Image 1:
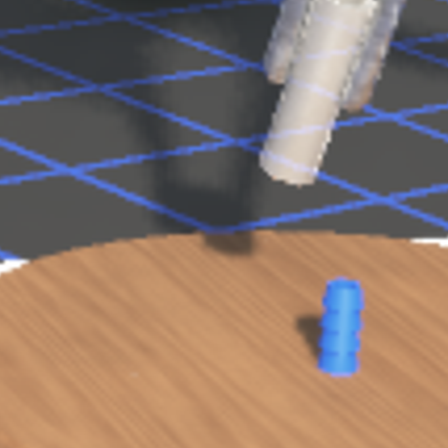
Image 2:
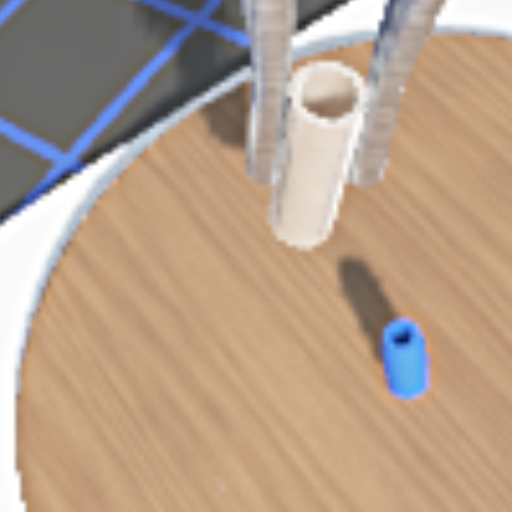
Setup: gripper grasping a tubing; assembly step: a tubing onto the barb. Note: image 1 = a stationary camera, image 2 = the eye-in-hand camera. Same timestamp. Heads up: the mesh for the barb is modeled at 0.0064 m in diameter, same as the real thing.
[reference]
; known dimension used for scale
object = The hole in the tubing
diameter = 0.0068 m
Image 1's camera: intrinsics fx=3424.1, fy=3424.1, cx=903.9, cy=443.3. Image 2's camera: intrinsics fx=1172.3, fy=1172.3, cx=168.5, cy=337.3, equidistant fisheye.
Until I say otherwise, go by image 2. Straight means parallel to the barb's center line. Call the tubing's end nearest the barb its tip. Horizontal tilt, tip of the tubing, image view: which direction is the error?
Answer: Left
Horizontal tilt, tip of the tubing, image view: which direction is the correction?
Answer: Right
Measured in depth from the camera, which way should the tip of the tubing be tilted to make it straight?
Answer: Toward the camera
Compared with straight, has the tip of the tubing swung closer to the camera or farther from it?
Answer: farther
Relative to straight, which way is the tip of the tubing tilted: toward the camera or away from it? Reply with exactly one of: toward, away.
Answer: away
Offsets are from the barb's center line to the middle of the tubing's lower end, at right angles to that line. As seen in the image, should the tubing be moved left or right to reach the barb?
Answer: Right
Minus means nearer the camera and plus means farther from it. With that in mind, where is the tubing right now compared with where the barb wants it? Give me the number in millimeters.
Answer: +14 mm
